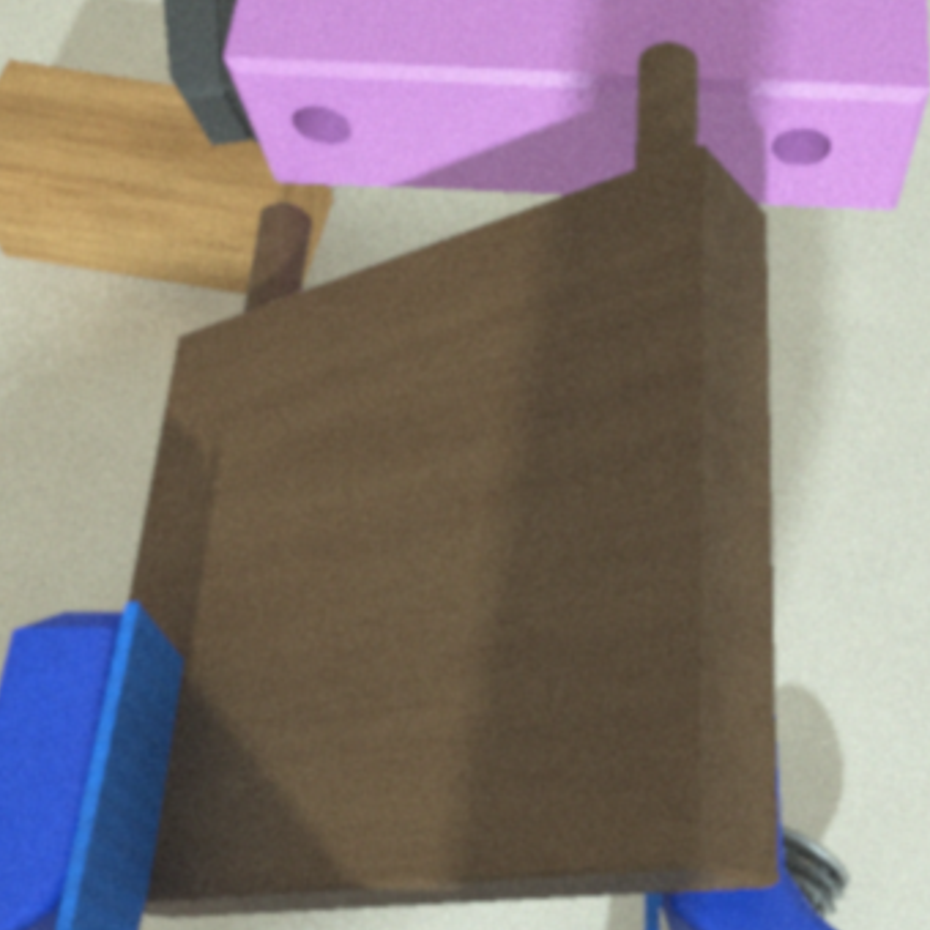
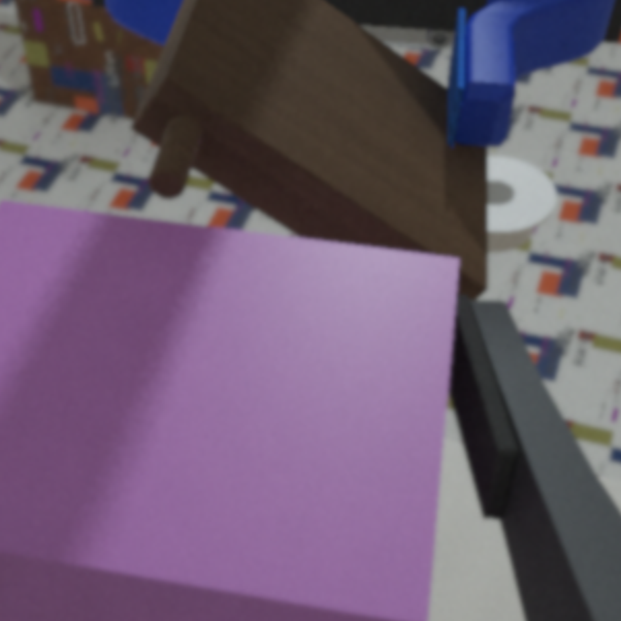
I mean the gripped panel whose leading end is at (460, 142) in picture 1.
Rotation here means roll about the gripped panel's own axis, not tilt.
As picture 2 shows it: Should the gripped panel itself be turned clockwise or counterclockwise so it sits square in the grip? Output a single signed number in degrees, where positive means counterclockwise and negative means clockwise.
31.8

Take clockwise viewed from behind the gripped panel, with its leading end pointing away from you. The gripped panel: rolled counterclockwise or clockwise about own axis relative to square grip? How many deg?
counterclockwise, 31.8 deg
